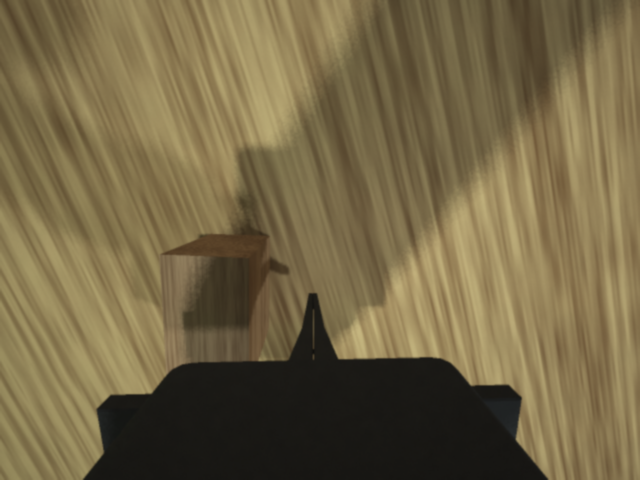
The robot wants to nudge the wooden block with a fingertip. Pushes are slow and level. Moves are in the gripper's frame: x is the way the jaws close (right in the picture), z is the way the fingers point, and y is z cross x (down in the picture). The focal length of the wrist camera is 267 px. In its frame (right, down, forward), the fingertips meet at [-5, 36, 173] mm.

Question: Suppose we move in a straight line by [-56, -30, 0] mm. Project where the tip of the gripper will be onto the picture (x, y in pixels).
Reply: [223, 252]

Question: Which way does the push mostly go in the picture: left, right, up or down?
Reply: left

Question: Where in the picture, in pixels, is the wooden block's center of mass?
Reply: [227, 300]

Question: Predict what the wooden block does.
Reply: It slides, and turns counterclockwise by about 35° (seen from above).
